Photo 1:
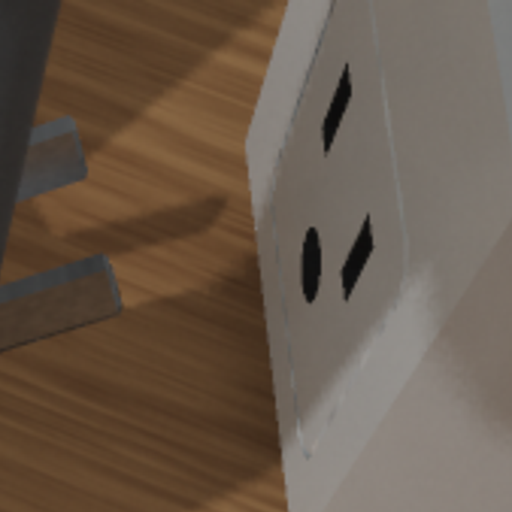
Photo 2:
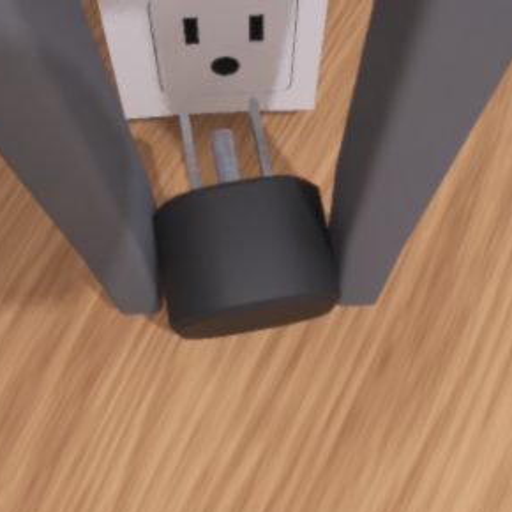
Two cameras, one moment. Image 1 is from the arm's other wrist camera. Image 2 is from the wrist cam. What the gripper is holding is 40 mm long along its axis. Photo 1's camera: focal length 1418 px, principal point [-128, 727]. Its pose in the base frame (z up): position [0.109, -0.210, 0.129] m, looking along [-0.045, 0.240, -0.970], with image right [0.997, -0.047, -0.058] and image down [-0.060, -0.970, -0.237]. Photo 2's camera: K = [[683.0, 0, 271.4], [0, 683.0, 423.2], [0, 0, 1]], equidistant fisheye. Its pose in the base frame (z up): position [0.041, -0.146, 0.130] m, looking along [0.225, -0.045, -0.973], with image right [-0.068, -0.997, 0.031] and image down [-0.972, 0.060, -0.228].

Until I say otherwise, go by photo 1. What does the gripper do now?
Tilt the held power plug's rear end 14° toward the top of the picture and 8° to the near side, pivoting on its leading end. Turn it 2° clockwise, as seen from its rear end. Move the held power plug 0.7 mm toward the top of the picture and 3.9 mm to the near side. Then push it straight in.
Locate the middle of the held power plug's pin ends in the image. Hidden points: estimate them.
[107, 248]
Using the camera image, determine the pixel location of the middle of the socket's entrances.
[328, 224]
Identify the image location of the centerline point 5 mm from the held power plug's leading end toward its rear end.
[48, 268]
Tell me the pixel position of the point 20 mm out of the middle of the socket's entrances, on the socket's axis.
[73, 241]
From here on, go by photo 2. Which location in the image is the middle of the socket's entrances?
[224, 47]
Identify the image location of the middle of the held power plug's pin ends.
[219, 120]
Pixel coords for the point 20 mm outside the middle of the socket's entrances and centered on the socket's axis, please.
[227, 121]
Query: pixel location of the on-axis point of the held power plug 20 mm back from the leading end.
[237, 216]
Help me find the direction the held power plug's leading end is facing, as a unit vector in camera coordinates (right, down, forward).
[-0.18, -0.98, -0.02]
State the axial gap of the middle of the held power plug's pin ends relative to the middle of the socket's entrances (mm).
16.8
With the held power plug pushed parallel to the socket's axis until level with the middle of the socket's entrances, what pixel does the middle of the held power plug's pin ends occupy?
[217, 59]
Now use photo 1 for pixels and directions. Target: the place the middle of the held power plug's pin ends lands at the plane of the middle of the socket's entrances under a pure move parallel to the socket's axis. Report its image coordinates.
[315, 234]
